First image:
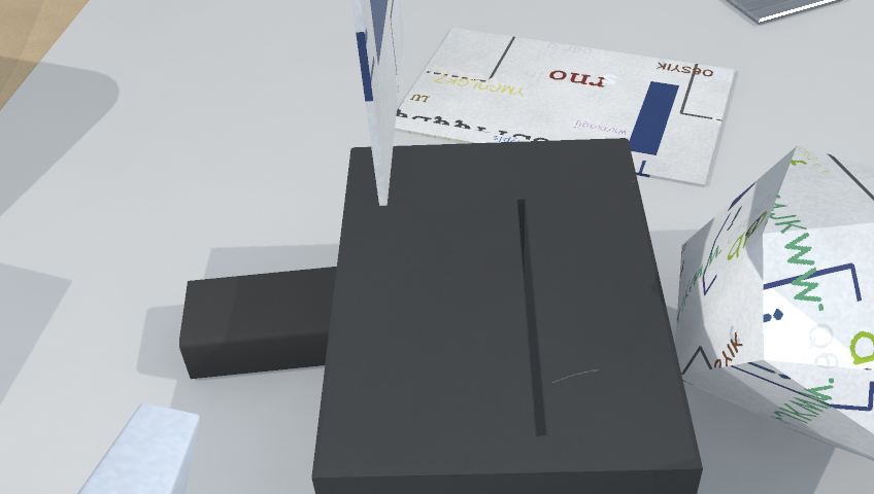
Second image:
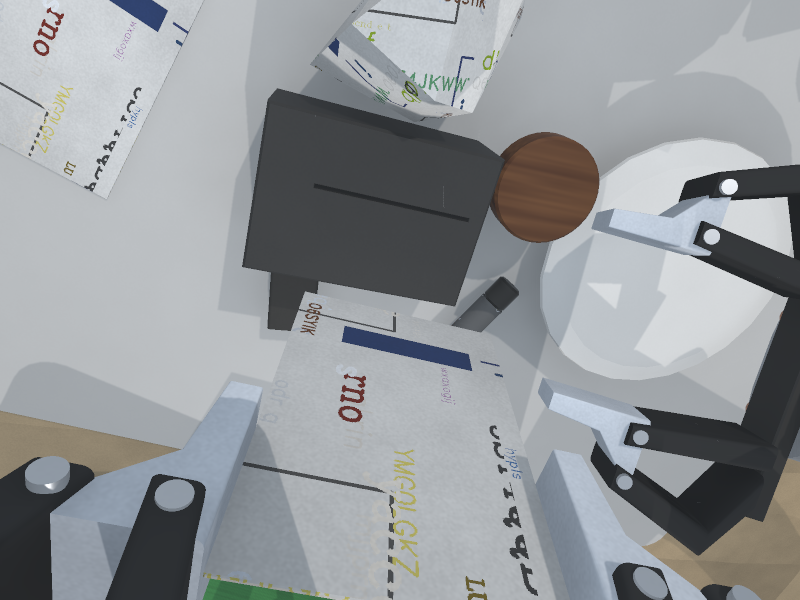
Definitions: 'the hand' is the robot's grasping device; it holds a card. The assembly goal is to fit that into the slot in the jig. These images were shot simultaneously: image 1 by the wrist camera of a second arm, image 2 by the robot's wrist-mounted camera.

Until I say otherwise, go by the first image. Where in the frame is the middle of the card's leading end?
[395, 97]
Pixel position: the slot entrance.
[530, 302]
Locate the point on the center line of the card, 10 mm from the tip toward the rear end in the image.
[387, 29]
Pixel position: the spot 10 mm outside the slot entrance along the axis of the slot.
[531, 260]
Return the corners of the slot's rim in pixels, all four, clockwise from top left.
[517, 201], [525, 201], [546, 430], [536, 430]
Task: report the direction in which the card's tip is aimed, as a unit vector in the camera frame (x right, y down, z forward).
[0.07, 0.80, 0.59]
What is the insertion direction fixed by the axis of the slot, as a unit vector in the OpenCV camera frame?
[0.05, 0.73, 0.68]
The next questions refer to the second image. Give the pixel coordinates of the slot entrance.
[393, 203]
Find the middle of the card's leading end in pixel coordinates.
[399, 314]
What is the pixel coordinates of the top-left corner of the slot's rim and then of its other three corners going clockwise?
[317, 184], [467, 217], [465, 221], [316, 188]
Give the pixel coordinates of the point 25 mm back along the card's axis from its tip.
[399, 363]
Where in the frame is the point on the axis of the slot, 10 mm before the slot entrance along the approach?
[397, 212]
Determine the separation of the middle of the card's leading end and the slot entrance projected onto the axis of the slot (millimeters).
43.6
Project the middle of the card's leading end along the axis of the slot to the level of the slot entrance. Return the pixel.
[384, 256]
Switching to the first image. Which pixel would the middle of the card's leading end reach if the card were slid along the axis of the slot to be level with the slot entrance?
[415, 312]
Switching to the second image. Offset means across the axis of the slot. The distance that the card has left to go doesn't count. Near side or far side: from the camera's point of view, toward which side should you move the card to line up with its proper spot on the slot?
Near side
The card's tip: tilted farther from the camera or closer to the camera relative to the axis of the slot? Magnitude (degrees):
2 degrees farther
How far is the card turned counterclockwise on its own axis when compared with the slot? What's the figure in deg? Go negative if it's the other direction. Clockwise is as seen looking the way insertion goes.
0
